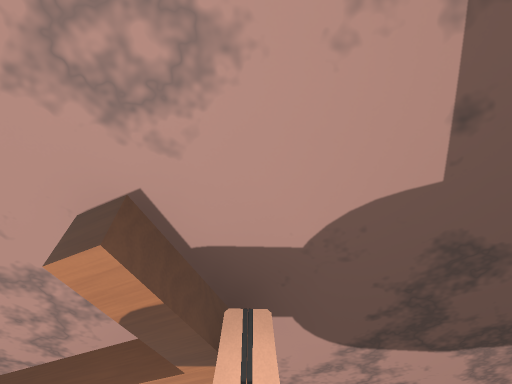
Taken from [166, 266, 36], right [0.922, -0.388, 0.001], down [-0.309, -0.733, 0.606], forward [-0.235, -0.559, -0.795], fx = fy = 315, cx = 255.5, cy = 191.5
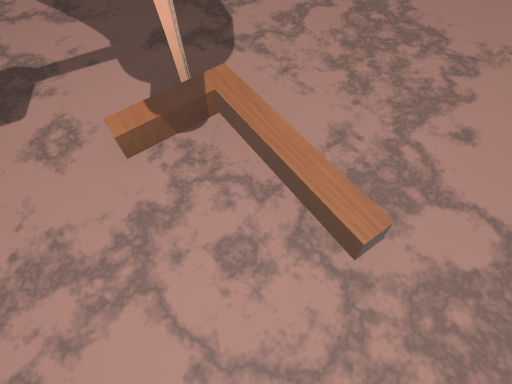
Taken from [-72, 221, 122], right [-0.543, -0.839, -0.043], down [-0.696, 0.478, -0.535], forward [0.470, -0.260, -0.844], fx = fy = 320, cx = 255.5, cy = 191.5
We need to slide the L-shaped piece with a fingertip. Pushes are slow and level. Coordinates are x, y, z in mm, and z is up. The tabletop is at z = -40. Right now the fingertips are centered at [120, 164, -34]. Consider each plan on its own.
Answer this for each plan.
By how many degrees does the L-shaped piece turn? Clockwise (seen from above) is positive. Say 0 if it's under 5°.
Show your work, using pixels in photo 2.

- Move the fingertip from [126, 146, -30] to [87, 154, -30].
Center of mass: [241, 136]
Path: [204, 69] to [221, 103]
Looking along the push, its line passes 2 mm right of the center of mass.
That leaves almost no lever to turn it.
Answer: 0

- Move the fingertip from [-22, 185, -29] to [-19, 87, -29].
Center of mass: [241, 136]
Path: [273, 249] to [408, 157]
Looking along the push, its line passes 73 mm right of the center of mass.
Pushing on the right turns it counterclockwise.
Answer: -34

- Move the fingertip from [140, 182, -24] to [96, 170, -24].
Center of mass: [241, 136]
Path: [150, 71] to [192, 98]
The line of the push goes through the center of mass.
That leaves almost no lever to turn it.
Answer: 0

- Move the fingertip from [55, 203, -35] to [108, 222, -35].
Center of mass: [241, 136]
Path: [179, 171] to [120, 132]
Looking along the push, its line passes 41 mm left of the center of mass.
Pushing on the left turns it clockwise.
Answer: 15

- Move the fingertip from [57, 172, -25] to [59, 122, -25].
Center of mass: [241, 136]
Path: [218, 135] to [283, 101]
Looking along the push, its line passes 5 mm left of the center of mass.
Pushing on the left turns it clockwise.
Answer: 21

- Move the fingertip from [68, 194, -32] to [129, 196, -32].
Center of mass: [241, 136]
Path: [181, 147] to [142, 95]
Looking along the push, its line passes 35 mm left of the center of mass.
Pushing on the left turns it clockwise.
Answer: 17
